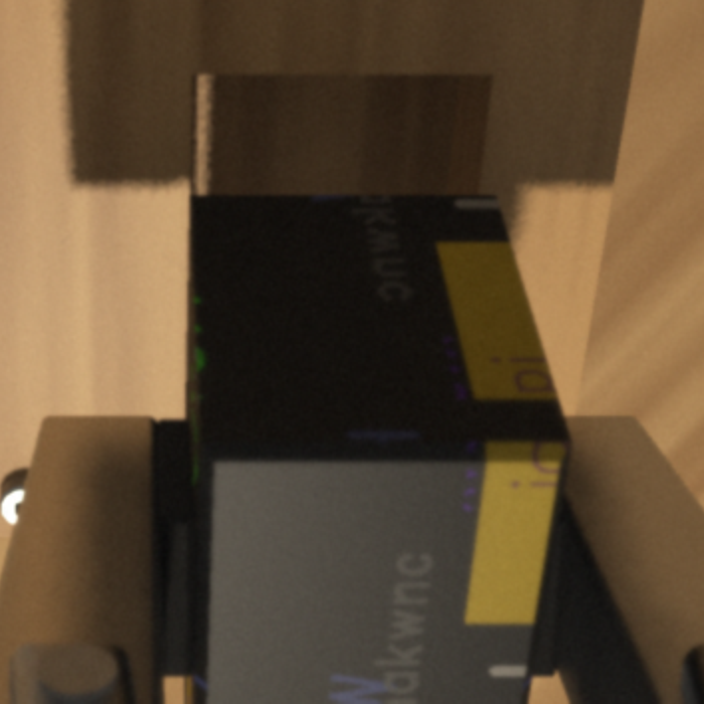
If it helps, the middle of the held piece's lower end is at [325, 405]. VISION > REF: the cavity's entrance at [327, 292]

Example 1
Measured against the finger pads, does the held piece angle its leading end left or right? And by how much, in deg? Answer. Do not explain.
0°
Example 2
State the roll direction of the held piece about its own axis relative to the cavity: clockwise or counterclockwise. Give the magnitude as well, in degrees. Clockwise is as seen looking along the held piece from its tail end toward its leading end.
0°
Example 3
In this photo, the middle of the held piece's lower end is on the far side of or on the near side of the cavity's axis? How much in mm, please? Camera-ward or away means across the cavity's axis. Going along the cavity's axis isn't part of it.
1.6 mm to the far side
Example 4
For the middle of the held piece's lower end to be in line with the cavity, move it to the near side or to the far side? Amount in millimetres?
1.6 mm to the near side
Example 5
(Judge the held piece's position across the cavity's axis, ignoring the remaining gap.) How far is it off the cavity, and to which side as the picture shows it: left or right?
1.5 mm to the left
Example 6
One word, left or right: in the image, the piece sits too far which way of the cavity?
left
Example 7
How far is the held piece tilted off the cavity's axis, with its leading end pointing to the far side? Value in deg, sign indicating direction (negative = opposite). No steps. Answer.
0
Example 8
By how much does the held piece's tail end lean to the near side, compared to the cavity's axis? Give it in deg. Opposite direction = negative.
0
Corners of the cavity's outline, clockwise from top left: [192, 74], [493, 74], [444, 480], [184, 480]
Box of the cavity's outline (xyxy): [184, 74, 493, 480]
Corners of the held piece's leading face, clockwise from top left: [199, 197], [481, 197], [434, 585], [190, 585]
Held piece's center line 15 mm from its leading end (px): [345, 546]
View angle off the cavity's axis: 40°
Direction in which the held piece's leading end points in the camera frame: [0.00, -0.49, 0.87]
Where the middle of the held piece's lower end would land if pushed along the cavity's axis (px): [312, 308]
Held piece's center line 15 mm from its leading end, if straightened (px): [345, 546]
